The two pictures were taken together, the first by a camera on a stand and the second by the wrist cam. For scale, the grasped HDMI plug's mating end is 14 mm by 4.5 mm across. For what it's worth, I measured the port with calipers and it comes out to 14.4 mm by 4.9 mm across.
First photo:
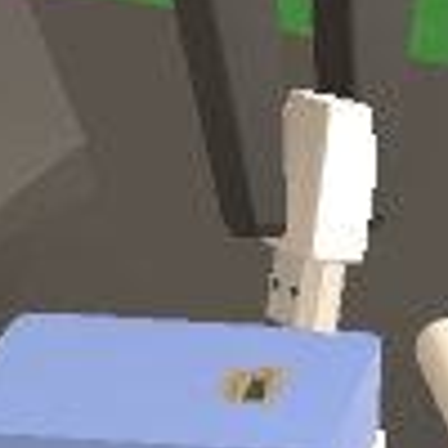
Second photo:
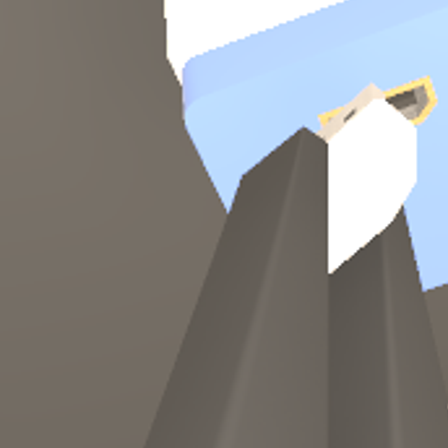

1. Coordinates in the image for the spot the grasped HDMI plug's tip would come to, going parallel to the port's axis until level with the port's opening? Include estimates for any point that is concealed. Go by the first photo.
(295, 376)
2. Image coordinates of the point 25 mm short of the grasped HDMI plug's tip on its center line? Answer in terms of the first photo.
(326, 121)
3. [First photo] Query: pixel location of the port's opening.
(252, 384)
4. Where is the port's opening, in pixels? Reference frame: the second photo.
(380, 115)
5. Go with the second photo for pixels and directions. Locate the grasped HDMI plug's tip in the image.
(347, 124)
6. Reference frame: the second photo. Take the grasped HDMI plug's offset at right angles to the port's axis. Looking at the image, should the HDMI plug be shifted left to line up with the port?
No
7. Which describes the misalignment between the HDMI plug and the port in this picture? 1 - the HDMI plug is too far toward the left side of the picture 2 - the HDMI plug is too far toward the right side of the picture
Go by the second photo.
1
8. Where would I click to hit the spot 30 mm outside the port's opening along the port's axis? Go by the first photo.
(258, 142)
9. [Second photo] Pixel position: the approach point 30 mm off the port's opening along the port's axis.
(421, 241)
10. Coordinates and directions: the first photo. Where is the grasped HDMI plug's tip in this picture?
(297, 324)
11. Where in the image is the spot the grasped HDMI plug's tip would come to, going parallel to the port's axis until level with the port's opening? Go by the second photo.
(341, 100)
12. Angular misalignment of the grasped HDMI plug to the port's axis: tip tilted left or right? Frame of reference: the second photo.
Right
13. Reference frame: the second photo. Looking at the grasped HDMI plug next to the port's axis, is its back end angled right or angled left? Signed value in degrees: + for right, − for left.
-10
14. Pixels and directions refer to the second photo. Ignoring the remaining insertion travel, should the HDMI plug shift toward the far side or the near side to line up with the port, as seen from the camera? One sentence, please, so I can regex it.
It should shift toward the far side.
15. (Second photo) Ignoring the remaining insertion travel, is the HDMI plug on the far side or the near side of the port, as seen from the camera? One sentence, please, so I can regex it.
It is on the near side.
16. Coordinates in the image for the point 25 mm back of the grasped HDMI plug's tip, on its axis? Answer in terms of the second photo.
(338, 227)
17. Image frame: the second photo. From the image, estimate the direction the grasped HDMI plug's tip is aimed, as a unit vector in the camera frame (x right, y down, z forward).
[0.07, -0.56, 0.82]
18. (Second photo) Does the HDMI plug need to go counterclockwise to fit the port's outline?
No
